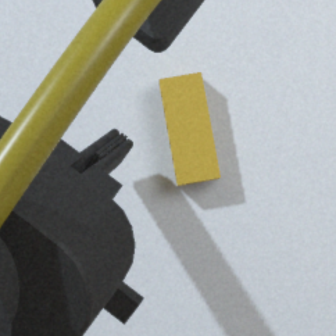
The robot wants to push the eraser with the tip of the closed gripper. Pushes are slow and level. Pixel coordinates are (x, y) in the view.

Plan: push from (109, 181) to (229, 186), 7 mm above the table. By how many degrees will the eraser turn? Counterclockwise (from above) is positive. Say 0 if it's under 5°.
42
